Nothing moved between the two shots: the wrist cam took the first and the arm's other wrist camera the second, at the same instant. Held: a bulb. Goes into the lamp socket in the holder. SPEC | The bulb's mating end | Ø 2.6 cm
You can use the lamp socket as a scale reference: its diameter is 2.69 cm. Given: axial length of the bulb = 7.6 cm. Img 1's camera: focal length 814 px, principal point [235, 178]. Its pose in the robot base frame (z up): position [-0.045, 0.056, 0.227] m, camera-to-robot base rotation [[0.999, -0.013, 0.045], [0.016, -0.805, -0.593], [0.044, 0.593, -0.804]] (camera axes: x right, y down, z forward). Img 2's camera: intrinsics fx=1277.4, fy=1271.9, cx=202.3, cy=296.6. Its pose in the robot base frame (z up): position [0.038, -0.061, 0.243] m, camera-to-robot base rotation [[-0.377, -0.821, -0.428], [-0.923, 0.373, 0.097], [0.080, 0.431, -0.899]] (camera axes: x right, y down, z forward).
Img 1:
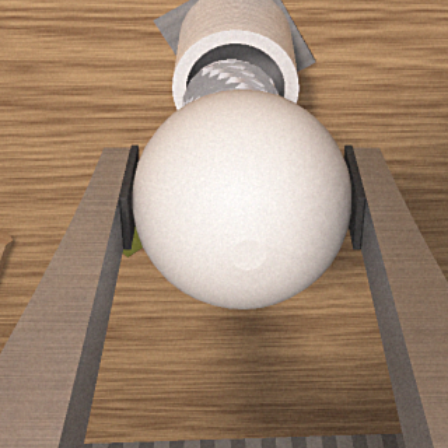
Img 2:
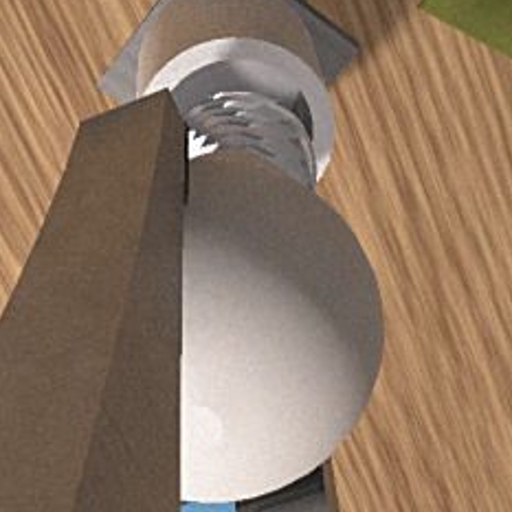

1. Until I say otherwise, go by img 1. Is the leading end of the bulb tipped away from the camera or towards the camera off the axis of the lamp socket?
Away

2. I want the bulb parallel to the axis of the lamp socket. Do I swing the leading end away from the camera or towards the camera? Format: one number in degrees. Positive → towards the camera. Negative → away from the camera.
+6

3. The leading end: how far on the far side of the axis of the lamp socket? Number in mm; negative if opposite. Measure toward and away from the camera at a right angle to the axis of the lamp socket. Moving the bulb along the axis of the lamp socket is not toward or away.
0

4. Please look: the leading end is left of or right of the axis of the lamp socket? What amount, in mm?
1 mm left

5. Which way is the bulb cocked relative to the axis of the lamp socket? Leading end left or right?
Left

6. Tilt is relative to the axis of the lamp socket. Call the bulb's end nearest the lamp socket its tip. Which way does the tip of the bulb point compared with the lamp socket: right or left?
Left
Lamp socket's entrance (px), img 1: [235, 89]
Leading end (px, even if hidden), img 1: [230, 104]
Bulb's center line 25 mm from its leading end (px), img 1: [235, 142]
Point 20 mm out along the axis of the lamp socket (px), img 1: [235, 124]
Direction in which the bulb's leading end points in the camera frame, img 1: [-0.05, -0.43, 0.90]
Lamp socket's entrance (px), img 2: [234, 134]
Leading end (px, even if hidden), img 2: [239, 162]
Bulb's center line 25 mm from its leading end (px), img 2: [228, 229]
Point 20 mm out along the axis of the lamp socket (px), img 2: [241, 182]
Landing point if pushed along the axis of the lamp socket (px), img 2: [237, 140]
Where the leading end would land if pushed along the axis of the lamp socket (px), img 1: [230, 89]

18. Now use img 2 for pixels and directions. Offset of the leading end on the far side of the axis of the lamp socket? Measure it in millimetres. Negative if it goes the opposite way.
+1

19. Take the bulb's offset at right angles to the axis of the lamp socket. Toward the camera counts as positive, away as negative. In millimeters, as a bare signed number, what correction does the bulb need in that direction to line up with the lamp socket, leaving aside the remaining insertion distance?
1
